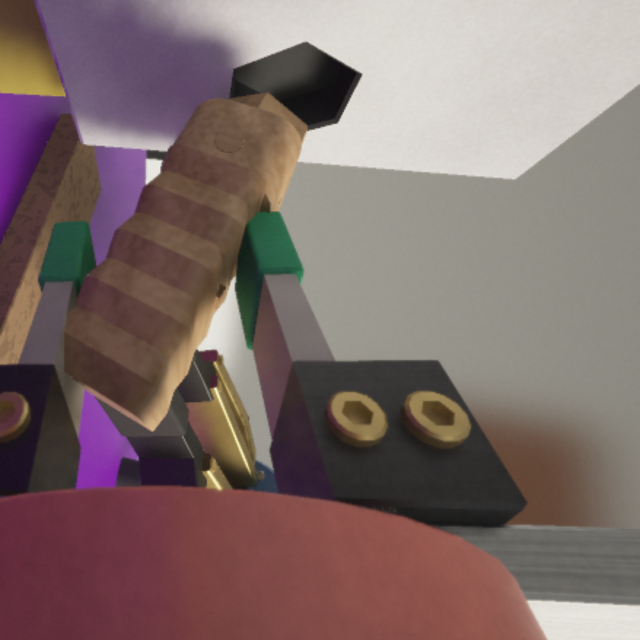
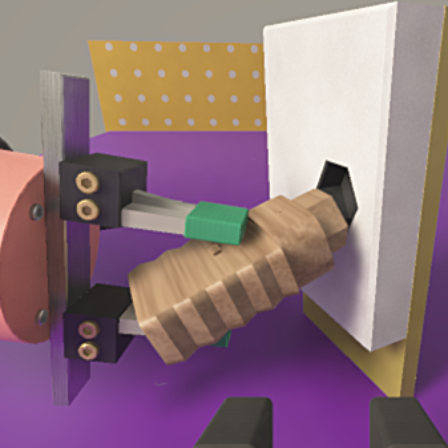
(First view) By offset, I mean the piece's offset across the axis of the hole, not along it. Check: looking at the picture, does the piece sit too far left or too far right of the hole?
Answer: Too far left

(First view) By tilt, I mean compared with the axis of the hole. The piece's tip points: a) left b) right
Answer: b

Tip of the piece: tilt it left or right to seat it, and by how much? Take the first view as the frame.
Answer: Left by 19°

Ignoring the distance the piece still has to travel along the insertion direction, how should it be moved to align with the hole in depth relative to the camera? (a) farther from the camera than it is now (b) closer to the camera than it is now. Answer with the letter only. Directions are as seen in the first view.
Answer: b

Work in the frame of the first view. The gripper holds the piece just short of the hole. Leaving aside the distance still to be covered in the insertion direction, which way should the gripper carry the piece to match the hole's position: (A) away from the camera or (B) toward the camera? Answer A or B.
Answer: B

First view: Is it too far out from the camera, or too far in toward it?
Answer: Too far out from the camera, 4.7 mm.
